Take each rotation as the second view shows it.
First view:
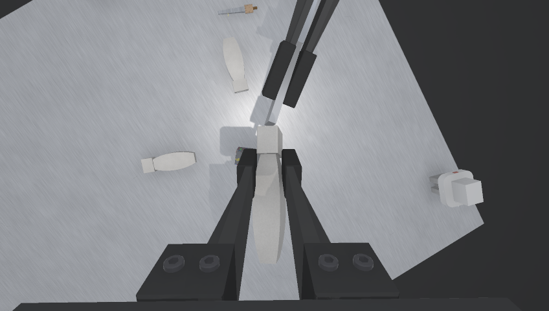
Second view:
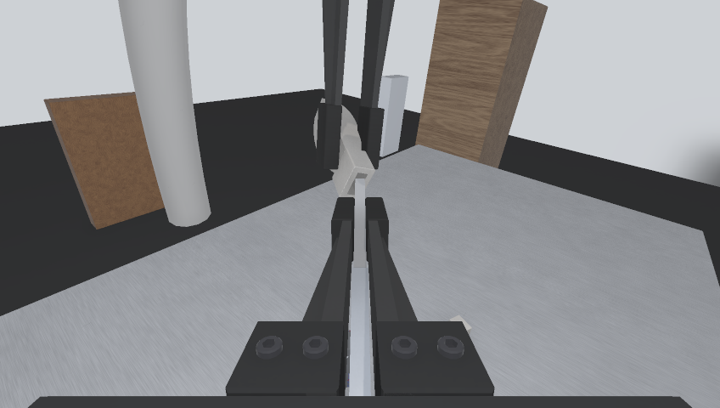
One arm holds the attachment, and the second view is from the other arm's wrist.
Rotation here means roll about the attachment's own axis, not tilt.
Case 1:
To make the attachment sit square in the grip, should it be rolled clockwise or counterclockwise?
Counterclockwise
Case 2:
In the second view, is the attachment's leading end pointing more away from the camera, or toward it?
Toward
